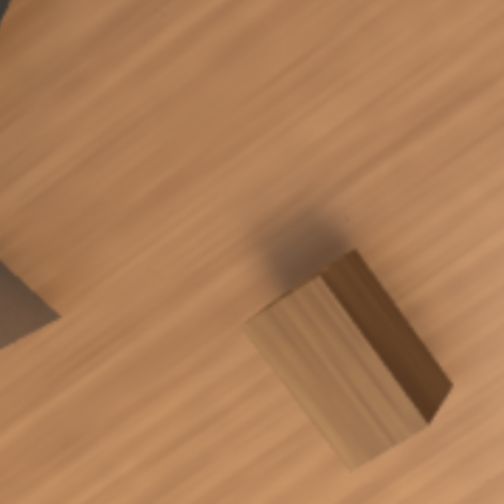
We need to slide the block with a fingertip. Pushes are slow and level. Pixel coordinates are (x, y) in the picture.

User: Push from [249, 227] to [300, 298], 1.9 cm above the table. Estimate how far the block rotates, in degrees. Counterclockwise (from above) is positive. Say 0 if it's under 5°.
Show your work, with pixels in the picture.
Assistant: In the picture, it goes mostly down.
The center of mass is at [353, 357]. Projected to the push's height, it's at [348, 362].
The push's line passes through the center of mass.
Pushing down, through the center of mass, slides it with almost no turn.
Answer: 0
